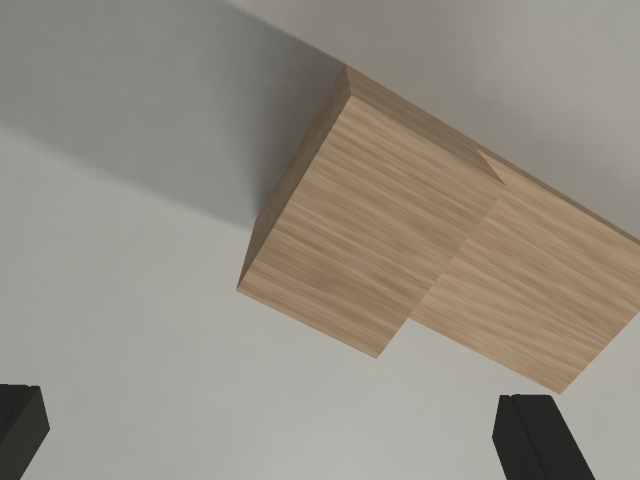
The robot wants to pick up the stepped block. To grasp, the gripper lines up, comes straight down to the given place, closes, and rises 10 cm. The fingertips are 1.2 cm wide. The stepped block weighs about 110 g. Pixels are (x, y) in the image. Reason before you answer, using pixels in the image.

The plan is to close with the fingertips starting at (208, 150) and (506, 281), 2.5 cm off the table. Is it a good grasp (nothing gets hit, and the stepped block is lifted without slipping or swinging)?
Way in: clear.
The fingers overlap it by 2.2 cm from their tips.
Width at the pads: 4.3 cm
Once gripped, the pads press on it about 5° from head-on.
Weight: about 110 g
Center of mass: (421, 232), 2.2 cm horizontally from the middle of where it's gripped
The pads can hold that.
Answer: Yes.
